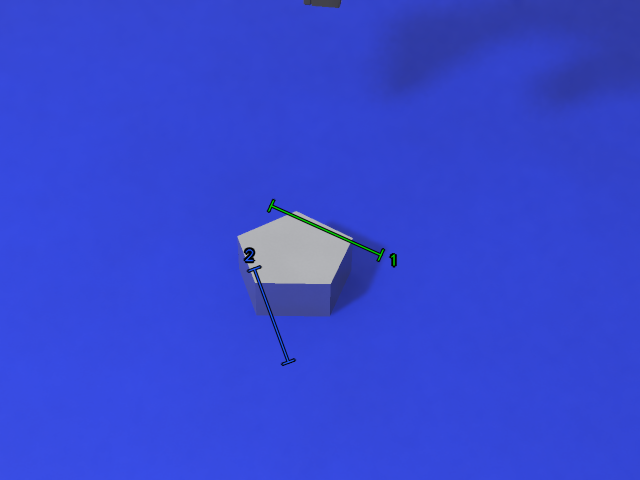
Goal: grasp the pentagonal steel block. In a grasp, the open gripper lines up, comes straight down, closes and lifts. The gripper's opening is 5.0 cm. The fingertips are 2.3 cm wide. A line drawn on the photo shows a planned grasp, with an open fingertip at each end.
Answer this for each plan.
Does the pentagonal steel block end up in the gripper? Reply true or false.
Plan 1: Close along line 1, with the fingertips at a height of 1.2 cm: true
